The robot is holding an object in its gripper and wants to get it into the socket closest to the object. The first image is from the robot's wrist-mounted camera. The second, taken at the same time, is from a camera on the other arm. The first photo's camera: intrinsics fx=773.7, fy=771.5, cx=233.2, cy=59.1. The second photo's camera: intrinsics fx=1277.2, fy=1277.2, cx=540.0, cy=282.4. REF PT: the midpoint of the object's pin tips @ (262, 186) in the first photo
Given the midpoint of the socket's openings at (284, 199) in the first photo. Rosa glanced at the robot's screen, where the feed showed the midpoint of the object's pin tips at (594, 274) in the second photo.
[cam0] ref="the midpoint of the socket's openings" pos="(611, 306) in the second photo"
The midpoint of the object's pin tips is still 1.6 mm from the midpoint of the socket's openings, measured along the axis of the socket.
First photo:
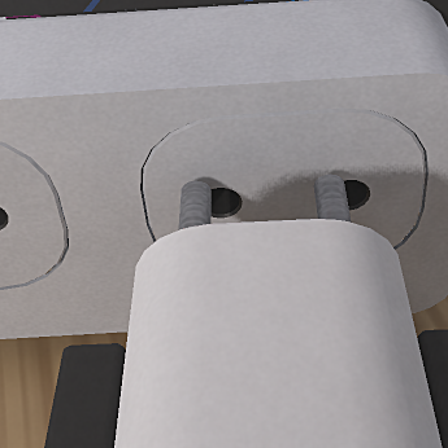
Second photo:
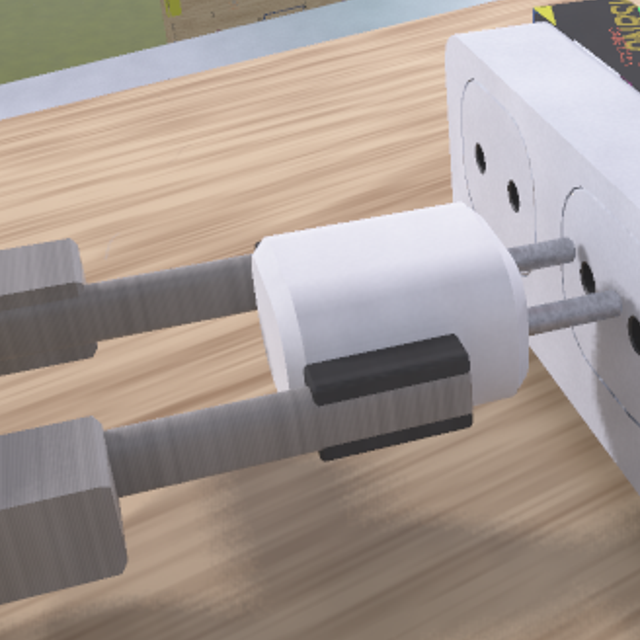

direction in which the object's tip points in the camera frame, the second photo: [0.94, -0.19, 0.30]
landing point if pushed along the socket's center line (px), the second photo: (603, 272)

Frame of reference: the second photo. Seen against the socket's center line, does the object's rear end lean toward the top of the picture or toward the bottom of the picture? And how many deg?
0.5 degrees up

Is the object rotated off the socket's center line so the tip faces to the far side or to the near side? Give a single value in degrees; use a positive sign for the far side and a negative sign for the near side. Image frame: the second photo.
-0.9
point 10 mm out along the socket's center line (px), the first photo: (290, 251)
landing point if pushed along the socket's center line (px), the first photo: (261, 178)
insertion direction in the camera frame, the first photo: [-0.03, -0.58, 0.81]
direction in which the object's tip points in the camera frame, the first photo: [-0.01, -0.58, 0.81]
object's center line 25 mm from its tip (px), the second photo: (445, 305)

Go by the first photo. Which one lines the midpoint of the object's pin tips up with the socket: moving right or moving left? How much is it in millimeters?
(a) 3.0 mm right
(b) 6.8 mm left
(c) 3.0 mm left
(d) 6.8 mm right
a

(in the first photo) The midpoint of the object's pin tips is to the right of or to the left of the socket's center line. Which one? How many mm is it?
3.0 mm left
